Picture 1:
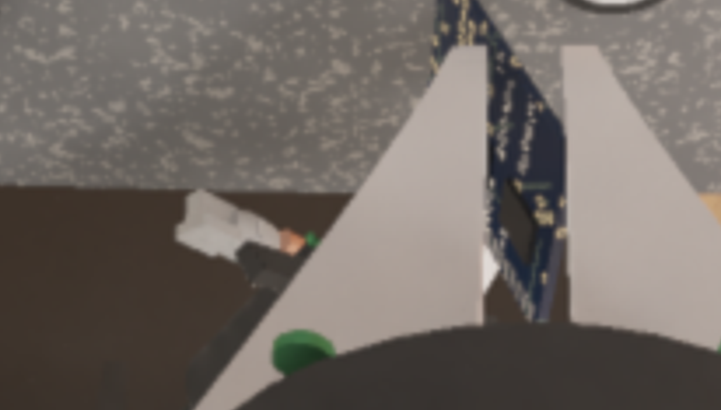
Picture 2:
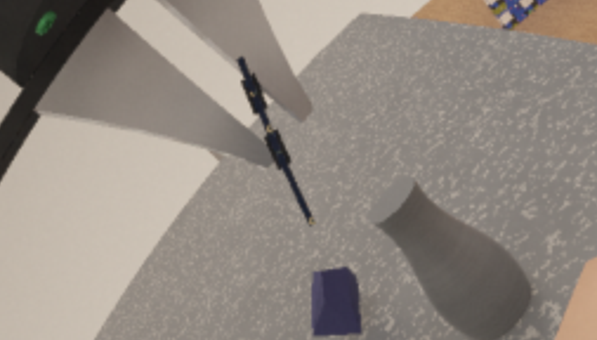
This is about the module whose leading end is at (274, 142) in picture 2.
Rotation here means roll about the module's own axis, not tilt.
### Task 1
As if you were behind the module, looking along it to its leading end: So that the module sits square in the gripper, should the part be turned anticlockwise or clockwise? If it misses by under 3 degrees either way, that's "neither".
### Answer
Clockwise
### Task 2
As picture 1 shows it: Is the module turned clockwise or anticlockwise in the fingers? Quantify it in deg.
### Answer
Anticlockwise, 24 degrees
